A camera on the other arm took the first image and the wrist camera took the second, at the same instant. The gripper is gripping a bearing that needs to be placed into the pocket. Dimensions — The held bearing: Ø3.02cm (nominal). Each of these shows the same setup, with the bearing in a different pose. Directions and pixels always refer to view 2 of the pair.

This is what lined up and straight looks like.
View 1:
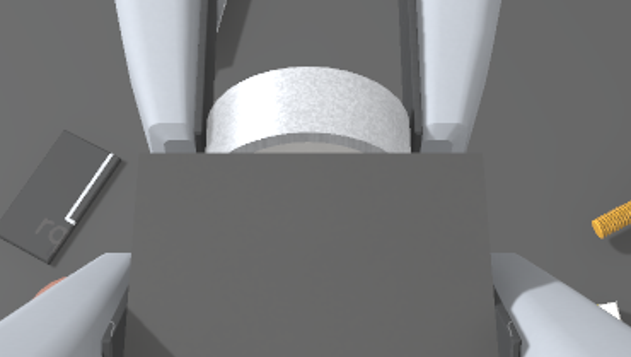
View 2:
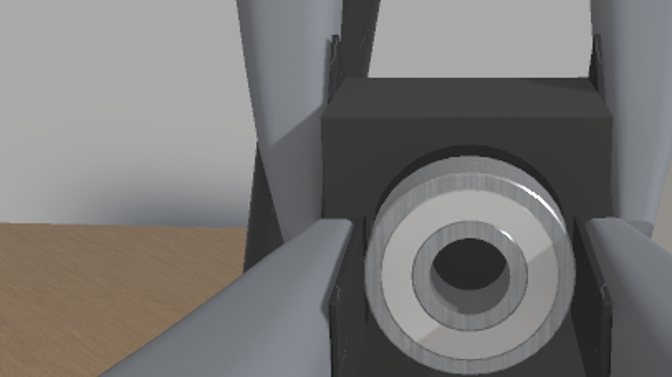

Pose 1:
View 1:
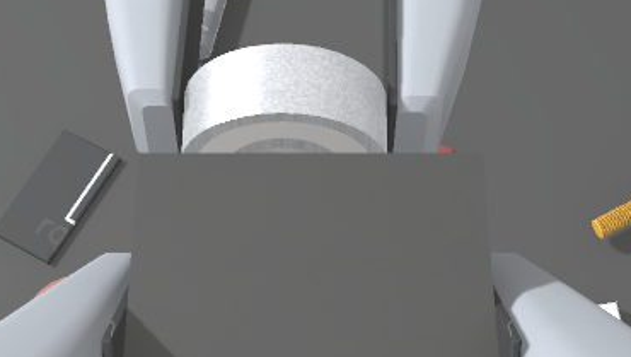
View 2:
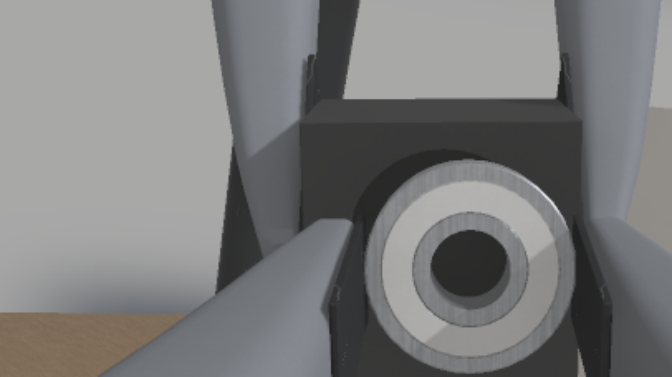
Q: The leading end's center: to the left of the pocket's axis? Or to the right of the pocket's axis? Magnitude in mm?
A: 3.5 mm right

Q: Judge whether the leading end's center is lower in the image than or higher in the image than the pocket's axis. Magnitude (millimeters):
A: 0.2 mm higher

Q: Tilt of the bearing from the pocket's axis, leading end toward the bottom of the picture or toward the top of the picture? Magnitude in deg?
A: 5 deg down
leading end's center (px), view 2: [468, 259]
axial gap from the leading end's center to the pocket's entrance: 10.9 mm
